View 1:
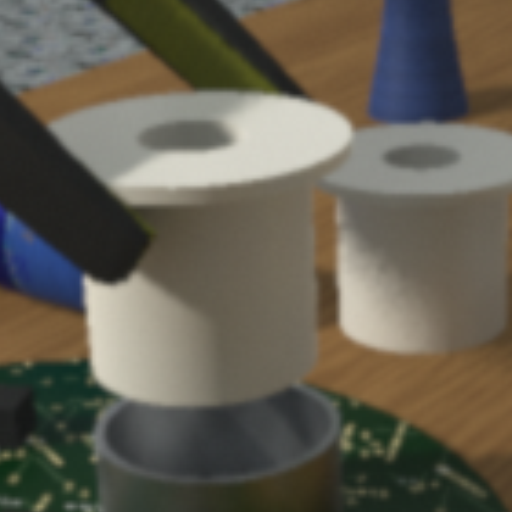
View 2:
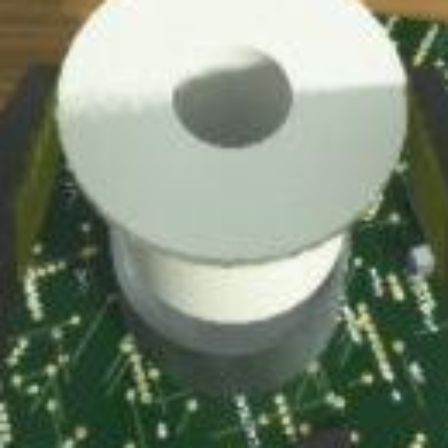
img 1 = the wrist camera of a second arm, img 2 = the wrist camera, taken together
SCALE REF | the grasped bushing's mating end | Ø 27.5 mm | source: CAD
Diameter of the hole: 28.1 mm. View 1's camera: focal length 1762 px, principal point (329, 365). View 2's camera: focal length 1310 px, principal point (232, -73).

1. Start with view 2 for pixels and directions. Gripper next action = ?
Shift the grasped bushing 1 mm away from the viewer. Then slide it straight in.
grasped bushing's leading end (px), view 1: (205, 357)
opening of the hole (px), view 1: (217, 425)
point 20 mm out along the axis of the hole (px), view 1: (208, 274)
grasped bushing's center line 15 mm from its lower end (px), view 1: (198, 242)
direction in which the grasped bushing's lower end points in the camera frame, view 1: [0.03, 0.91, 0.41]
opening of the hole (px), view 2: (231, 237)
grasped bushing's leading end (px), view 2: (232, 214)
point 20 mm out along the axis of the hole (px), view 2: (230, 163)
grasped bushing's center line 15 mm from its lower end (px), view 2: (232, 154)
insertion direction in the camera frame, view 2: [0.00, 0.62, 0.79]
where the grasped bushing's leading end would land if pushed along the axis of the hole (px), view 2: (232, 245)
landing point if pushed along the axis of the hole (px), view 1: (209, 423)
